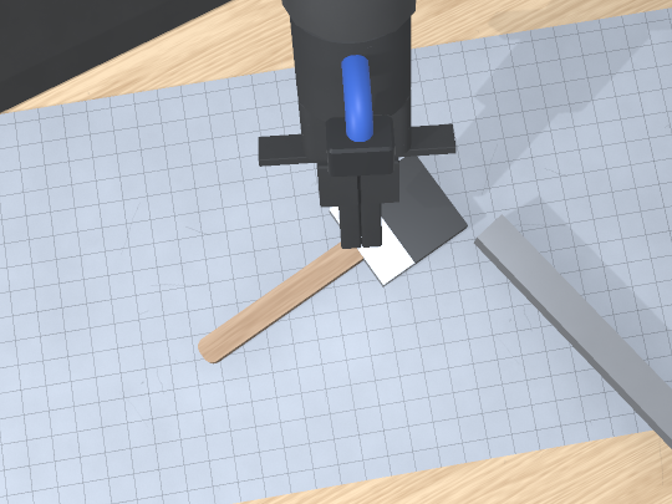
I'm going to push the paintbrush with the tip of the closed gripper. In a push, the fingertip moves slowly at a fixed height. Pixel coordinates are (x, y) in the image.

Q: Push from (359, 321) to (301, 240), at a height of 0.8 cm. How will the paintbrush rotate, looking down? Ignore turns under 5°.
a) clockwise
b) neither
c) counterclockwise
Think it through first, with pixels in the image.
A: In the image, it goes mostly up.
The center of mass is at (355, 248).
The push's line passes left of the center of mass.
Pushing up, left of the center of mass, turns it clockwise.
Answer: a
